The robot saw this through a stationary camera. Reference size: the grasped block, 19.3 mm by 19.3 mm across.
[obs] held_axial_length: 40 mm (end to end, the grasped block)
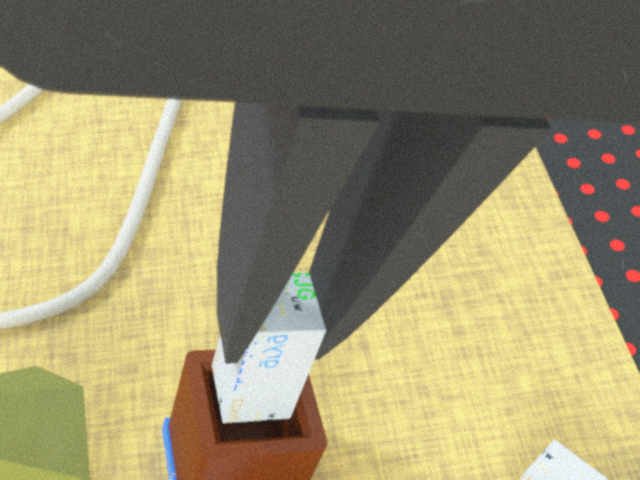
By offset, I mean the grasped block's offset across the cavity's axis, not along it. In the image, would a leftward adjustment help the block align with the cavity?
No
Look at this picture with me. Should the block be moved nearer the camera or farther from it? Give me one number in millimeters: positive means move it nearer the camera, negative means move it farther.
+0.8 mm
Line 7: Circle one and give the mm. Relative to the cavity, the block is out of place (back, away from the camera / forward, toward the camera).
Back, away from the camera, 0.8 mm
